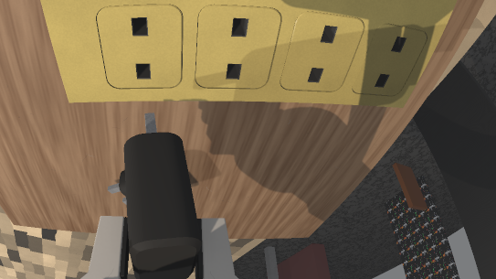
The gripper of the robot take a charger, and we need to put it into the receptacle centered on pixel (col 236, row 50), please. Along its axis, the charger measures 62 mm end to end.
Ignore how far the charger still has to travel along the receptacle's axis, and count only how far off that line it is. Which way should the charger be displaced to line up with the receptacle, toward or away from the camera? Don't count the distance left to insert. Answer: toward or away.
toward

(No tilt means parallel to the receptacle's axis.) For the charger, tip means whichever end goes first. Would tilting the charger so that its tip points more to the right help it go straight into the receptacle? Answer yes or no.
yes

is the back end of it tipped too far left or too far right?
right

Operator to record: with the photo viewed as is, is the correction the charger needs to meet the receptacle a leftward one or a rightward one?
Rightward

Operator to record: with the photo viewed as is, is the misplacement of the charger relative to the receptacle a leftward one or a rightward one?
Leftward

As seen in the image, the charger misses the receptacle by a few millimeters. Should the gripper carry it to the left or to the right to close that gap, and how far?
To the right, 40 mm

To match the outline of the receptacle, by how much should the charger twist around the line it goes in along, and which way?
Anticlockwise, 2°.
